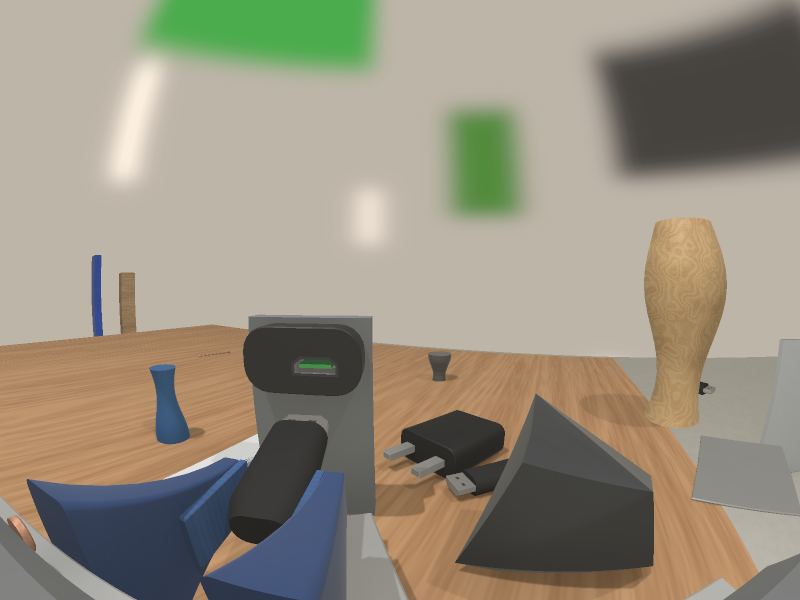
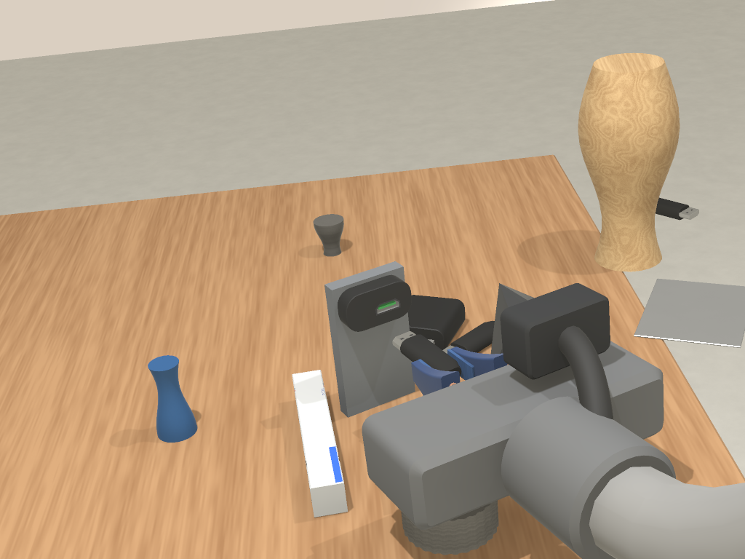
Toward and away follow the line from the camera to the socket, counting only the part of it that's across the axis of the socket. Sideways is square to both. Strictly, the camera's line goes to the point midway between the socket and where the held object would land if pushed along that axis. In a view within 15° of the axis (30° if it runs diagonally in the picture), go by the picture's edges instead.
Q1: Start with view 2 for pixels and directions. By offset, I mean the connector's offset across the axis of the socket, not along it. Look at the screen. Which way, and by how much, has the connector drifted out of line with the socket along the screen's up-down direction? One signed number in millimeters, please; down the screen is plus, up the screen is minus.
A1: +9.0 mm
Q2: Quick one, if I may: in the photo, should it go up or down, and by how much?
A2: Up, 9.0 mm
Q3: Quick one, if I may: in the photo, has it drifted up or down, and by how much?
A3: Down, 9.0 mm
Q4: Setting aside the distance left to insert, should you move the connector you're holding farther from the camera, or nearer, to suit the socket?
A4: Nearer
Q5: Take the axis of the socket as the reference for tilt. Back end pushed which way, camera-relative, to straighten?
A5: Toward the camera.
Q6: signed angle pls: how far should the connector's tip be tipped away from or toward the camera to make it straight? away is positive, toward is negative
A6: +5°
